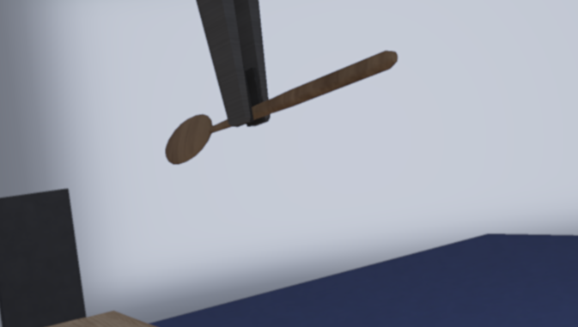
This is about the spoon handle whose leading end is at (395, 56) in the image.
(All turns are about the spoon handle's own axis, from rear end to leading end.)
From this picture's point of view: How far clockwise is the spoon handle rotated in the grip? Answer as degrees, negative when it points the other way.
24
